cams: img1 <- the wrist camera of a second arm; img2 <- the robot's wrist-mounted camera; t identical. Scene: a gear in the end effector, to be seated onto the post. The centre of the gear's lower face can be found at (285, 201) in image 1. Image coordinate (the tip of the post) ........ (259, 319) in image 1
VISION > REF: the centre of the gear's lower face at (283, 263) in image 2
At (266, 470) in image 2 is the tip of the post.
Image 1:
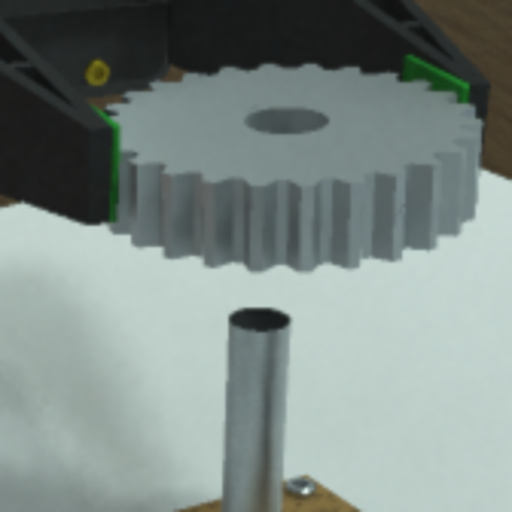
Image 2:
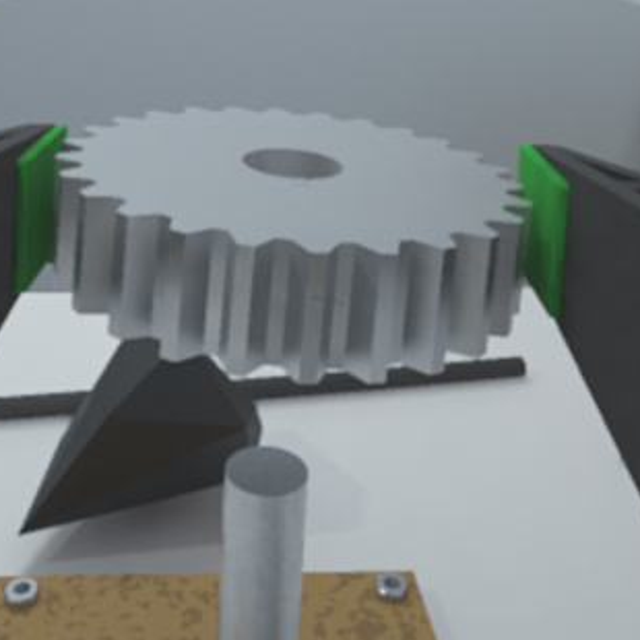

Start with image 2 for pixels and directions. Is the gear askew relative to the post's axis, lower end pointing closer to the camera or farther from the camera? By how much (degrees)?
0°
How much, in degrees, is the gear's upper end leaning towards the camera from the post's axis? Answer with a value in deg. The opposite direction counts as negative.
0
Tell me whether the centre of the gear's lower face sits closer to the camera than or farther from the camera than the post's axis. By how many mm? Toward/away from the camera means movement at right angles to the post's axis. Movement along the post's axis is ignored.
Farther, 7.4 mm
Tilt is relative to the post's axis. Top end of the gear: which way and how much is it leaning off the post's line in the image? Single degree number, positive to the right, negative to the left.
2°
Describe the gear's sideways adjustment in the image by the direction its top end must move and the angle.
Left, 2°
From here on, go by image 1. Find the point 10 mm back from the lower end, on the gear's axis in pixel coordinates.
(286, 138)
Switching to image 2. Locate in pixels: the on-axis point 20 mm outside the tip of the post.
(276, 306)
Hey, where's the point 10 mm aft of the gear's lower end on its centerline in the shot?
(290, 184)
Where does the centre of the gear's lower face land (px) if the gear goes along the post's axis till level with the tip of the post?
(273, 435)
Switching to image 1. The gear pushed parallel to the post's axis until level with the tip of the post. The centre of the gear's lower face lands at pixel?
(278, 337)
